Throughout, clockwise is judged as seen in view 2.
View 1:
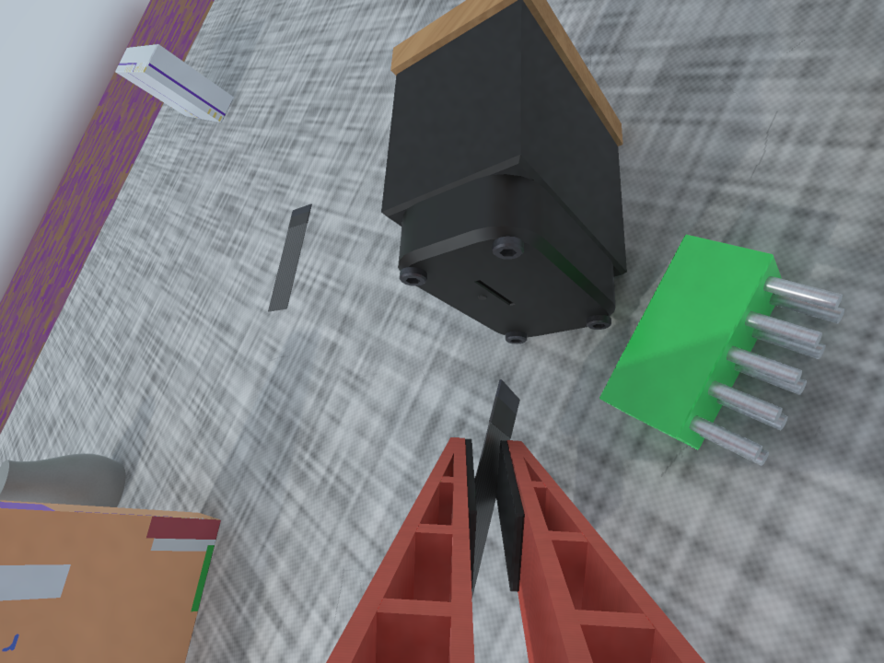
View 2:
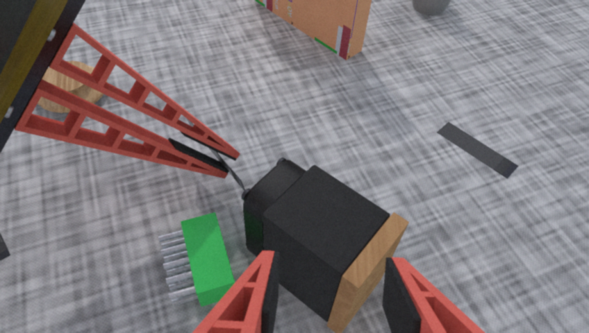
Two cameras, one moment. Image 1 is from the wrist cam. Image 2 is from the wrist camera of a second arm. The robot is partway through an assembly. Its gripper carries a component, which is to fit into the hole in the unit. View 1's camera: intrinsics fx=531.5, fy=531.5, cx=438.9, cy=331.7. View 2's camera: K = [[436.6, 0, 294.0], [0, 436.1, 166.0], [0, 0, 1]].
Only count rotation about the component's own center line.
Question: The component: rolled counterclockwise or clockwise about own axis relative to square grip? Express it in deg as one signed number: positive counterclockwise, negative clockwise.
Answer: -24
